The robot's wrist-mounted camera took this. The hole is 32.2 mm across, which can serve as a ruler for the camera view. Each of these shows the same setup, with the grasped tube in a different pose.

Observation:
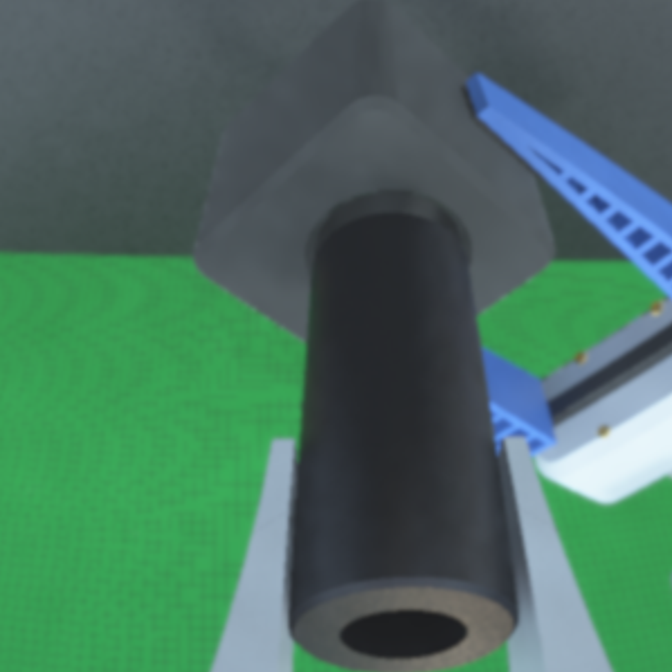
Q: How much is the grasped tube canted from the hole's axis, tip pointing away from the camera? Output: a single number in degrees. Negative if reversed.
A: 1
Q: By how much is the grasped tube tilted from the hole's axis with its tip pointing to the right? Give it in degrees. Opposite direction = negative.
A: 0
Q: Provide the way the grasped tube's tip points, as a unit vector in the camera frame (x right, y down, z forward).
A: [0.01, -0.58, 0.81]

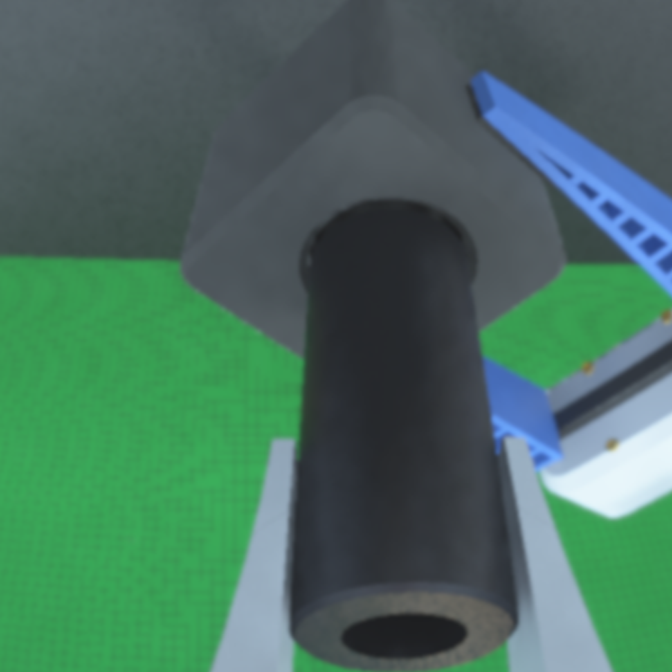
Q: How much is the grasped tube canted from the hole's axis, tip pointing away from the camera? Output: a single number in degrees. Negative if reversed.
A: 0
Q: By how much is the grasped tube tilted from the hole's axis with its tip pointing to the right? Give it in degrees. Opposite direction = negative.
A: 0
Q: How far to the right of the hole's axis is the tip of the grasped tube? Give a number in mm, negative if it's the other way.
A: 0
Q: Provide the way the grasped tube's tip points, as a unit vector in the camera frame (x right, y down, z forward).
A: [0.00, -0.60, 0.80]

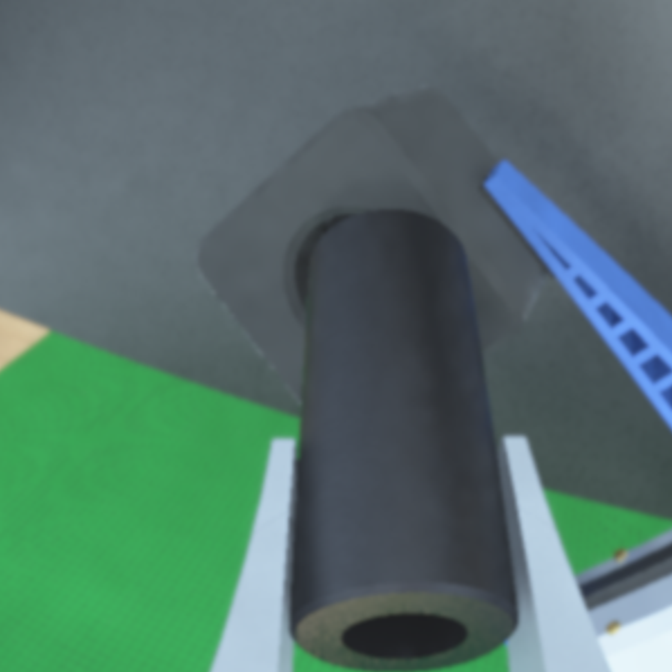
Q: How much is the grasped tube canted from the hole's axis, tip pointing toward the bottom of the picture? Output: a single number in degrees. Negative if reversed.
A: -22
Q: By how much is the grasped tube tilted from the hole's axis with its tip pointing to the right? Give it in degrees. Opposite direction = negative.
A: -21
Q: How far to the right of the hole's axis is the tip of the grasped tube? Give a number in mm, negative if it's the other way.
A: 11
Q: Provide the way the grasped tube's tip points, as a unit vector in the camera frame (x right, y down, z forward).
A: [0.00, -0.60, 0.80]

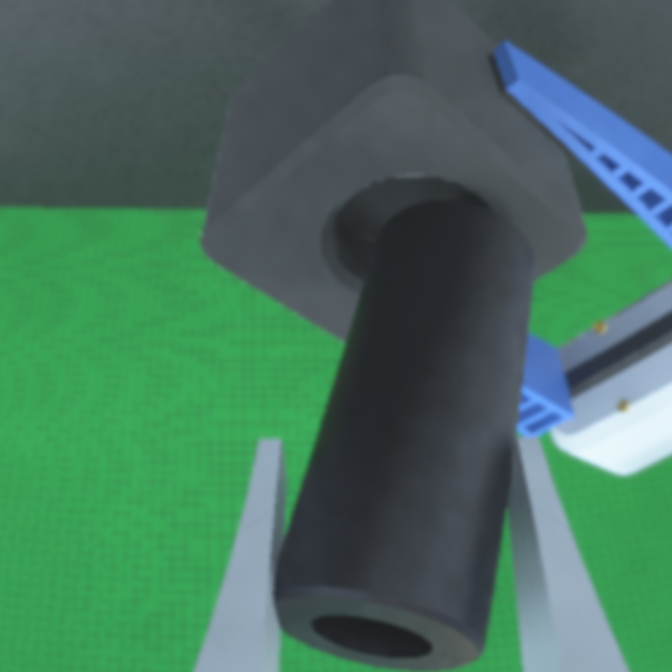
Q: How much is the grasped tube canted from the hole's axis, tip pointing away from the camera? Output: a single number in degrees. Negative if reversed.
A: 2
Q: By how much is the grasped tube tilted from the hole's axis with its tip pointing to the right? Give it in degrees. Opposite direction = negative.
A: 13
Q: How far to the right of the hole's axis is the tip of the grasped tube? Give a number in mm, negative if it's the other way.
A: 8
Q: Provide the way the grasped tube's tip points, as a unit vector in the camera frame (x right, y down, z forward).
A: [0.23, -0.65, 0.73]

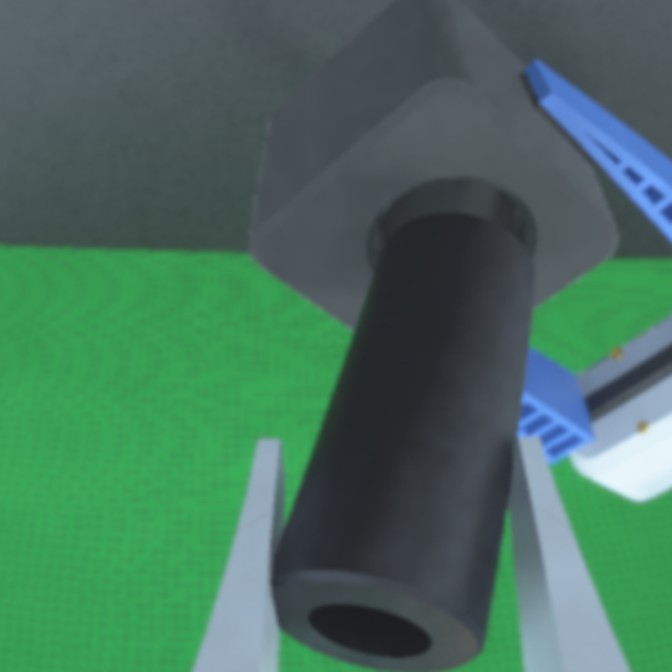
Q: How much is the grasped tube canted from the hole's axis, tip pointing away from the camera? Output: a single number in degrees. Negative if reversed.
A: 3
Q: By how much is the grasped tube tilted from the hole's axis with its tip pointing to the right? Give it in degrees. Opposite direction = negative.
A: 14
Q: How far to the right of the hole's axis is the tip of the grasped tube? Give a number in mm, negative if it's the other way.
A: 0
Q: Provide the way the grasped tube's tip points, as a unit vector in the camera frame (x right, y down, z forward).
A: [0.24, -0.58, 0.78]
